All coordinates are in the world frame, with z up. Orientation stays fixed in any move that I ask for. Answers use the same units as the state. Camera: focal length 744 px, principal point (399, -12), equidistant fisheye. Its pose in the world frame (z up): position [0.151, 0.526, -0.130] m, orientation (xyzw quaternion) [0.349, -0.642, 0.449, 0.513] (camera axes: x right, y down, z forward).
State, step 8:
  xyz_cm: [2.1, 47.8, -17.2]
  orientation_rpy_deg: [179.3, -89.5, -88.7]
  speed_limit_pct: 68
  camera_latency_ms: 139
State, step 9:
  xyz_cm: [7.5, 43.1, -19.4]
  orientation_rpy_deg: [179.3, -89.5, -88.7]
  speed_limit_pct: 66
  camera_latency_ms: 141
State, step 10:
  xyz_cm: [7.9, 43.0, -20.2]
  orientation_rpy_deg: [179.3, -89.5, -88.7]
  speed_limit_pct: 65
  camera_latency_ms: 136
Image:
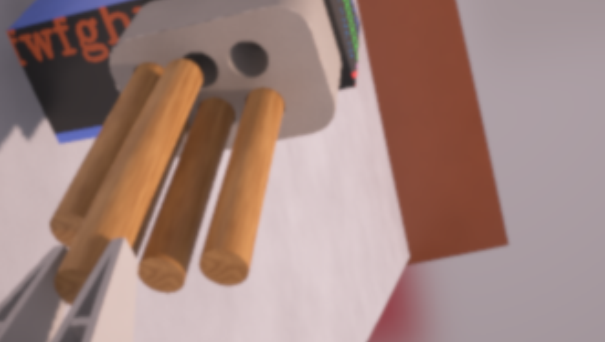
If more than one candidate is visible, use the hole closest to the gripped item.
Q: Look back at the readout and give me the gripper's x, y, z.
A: [7.9, 43.0, -20.2]
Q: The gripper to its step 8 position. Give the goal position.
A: [2.1, 47.8, -17.2]
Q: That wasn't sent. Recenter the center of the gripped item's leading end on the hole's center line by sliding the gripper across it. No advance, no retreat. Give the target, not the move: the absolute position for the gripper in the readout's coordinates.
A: [7.7, 43.0, -20.0]
